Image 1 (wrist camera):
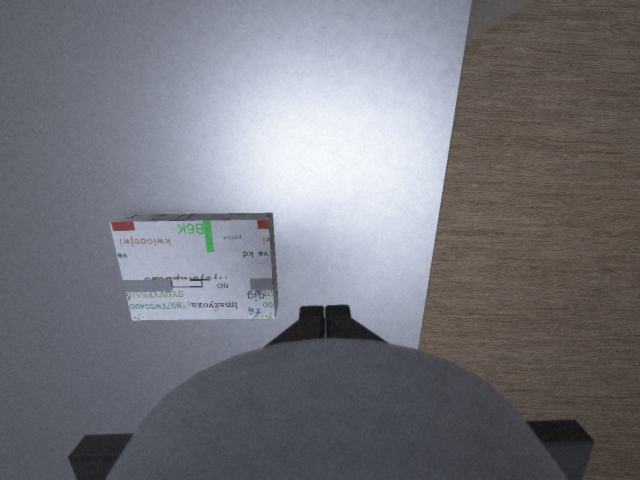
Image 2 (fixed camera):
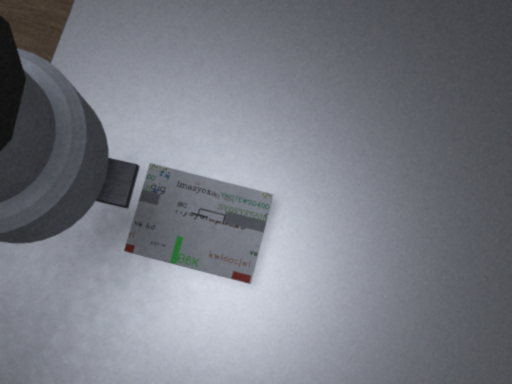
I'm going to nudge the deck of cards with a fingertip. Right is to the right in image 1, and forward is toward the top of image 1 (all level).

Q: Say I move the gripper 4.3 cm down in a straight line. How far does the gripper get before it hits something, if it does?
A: All the way
